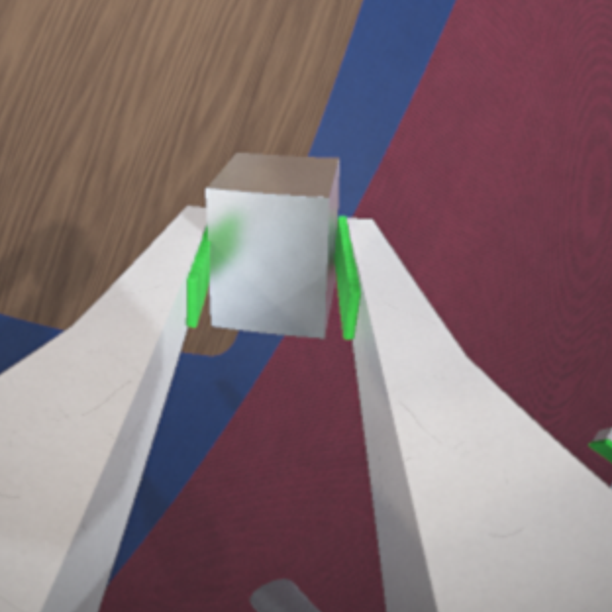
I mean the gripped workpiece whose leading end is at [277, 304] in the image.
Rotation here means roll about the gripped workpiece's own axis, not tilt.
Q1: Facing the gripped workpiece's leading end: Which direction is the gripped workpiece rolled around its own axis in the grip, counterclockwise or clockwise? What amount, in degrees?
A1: Counterclockwise, 9°
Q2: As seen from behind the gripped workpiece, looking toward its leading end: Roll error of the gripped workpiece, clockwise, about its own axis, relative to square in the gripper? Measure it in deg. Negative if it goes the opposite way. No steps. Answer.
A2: 9
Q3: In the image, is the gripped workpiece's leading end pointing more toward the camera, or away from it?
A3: Away
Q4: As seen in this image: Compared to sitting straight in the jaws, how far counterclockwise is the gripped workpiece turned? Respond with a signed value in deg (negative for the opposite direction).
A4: -9
